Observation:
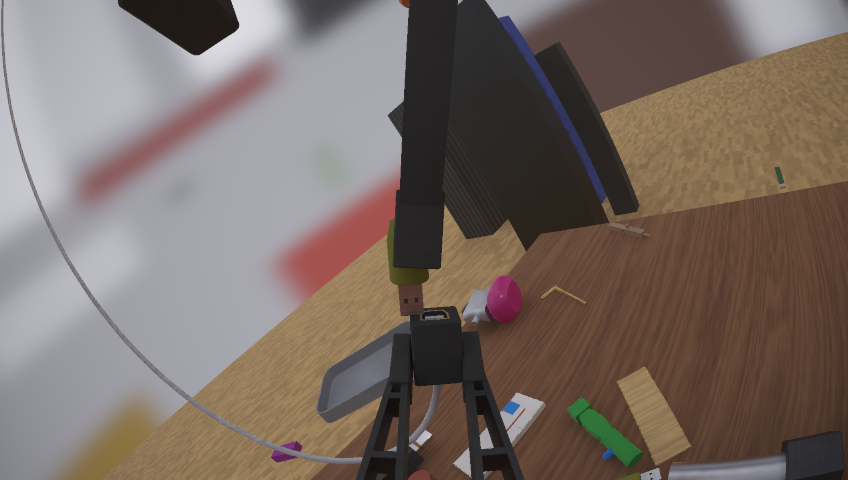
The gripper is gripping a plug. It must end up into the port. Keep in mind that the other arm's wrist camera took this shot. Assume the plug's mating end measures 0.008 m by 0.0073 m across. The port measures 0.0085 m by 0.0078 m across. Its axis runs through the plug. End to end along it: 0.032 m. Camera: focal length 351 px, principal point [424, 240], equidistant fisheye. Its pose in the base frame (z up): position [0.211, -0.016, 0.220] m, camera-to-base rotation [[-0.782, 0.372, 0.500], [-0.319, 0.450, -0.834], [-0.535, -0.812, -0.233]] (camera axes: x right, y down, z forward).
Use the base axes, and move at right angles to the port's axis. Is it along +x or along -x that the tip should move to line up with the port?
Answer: -x
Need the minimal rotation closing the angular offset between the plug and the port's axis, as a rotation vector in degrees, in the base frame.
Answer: [4, 2, 2]
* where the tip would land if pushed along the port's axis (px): [412, 314]
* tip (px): [411, 311]
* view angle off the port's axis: 69°
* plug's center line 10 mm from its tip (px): [409, 284]
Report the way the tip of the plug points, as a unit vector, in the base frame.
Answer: [0.43, 0.23, -0.87]
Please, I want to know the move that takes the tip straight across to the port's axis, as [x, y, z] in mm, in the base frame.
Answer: [-6.9, -1.3, -3.6]
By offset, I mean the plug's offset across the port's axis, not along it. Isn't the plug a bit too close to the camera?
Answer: No
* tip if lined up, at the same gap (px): [434, 311]
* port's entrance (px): [434, 314]
